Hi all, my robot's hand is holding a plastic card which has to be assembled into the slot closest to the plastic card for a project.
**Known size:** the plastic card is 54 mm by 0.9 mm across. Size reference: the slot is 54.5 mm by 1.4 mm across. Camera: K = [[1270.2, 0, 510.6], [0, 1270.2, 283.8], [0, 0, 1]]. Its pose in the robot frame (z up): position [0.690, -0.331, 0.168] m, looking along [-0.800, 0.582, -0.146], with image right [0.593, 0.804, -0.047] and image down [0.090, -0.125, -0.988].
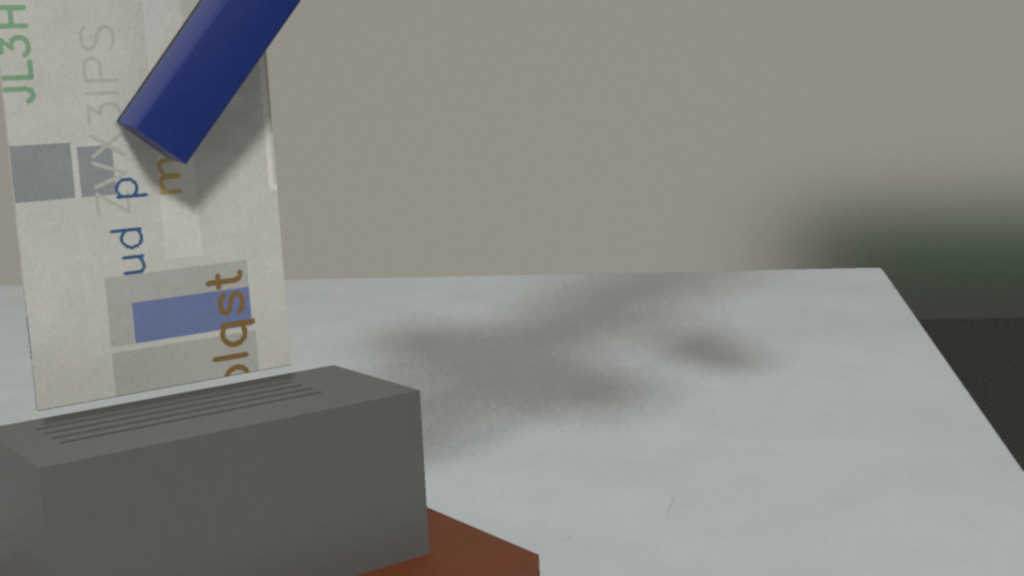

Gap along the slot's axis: 4 mm
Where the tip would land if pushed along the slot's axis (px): (172, 404)
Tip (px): (171, 386)
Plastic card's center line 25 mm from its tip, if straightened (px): (160, 266)
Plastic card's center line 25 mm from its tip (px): (160, 266)
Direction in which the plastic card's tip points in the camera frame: [0.05, 0.99, 0.15]
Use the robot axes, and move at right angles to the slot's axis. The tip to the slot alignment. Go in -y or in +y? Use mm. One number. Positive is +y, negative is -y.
0
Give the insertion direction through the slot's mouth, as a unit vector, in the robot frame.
[0.00, 0.00, -1.00]
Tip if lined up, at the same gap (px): (170, 386)
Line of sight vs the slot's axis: 77°
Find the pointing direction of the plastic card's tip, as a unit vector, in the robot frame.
[0.00, 0.00, -1.00]
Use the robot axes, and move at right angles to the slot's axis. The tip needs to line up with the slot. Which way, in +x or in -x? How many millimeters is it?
0 mm
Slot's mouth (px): (172, 404)
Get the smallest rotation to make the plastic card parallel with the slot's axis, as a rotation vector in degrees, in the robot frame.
[0, 0, 0]
